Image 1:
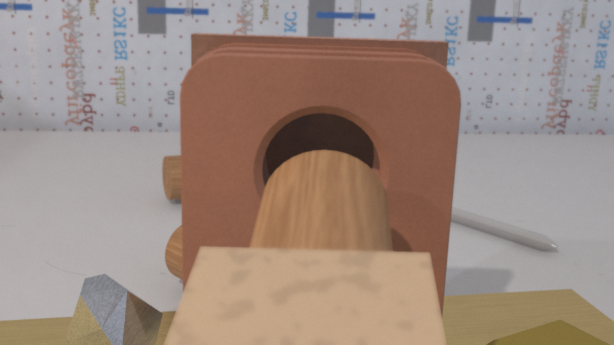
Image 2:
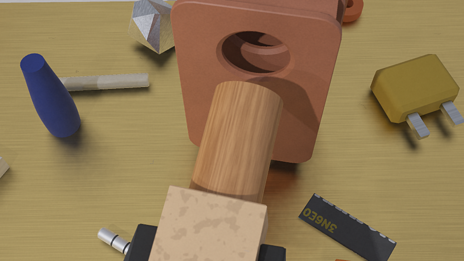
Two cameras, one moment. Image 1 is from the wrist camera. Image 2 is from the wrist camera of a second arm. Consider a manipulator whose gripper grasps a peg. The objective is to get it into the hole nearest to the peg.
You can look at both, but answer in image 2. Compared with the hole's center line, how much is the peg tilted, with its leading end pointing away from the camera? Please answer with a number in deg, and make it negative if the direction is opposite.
-10.7

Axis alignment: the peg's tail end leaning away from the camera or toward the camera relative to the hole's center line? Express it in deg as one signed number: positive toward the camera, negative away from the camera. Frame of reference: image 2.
-10.7

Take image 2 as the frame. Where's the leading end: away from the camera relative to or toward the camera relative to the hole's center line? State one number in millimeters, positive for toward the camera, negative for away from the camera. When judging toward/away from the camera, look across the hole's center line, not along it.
-3

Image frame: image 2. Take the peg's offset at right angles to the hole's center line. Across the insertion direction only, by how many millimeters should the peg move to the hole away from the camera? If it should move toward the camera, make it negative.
-3 mm

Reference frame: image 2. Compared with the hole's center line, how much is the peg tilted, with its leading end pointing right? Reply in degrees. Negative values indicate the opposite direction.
2.2

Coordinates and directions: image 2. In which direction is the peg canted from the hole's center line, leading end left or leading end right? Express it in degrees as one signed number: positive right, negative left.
2.2

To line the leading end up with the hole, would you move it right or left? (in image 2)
left

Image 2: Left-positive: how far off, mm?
-1 mm

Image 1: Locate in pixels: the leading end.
[324, 207]

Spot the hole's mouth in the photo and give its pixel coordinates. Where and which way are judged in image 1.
[321, 172]

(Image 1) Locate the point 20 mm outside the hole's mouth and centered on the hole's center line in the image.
[323, 197]

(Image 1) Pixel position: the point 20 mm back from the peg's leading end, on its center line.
[320, 257]

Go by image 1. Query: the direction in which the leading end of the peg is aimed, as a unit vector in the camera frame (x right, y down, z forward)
[0.06, -0.43, 0.90]

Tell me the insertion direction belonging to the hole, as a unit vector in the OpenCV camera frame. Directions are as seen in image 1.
[0.00, -0.26, 0.97]

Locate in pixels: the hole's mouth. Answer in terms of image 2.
[255, 57]

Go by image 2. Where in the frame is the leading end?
[249, 97]

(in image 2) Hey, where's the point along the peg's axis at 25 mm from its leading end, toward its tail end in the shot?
[234, 156]

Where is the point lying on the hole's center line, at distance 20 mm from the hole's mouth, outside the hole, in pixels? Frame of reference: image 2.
[246, 98]

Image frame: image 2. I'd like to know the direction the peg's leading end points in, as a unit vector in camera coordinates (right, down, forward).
[0.23, -0.92, 0.33]

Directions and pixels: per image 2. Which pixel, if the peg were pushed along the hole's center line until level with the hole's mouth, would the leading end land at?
[256, 62]

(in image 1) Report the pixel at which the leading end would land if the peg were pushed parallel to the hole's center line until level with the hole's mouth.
[322, 185]
